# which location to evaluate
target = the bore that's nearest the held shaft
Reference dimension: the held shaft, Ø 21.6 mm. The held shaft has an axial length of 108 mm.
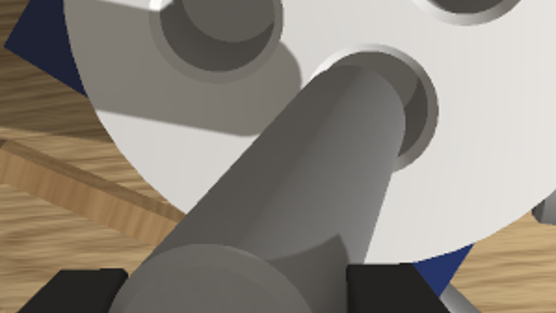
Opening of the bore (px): (370, 110)
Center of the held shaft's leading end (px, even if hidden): (350, 119)
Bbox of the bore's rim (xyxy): [312, 53, 428, 166]
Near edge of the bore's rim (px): (367, 53)
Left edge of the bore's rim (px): (312, 113)
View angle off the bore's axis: 16°
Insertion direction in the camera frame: [0.06, -0.10, 0.99]
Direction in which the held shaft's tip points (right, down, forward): [0.18, -0.02, 0.98]
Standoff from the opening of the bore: 12.5 mm
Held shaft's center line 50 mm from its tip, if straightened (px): (352, 218)
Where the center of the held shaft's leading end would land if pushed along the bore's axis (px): (349, 101)
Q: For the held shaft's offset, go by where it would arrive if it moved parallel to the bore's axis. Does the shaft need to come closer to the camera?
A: No.
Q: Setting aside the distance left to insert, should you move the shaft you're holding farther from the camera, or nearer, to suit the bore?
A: Farther
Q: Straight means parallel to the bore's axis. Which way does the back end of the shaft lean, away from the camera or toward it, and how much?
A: Toward the camera, 5 degrees.
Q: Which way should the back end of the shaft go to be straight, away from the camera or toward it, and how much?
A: Away from the camera, 5 degrees.
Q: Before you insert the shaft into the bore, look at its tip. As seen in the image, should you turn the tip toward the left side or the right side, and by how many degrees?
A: The left side, 7 degrees
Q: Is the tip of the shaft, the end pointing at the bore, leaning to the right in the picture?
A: Yes
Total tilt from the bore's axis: 9°
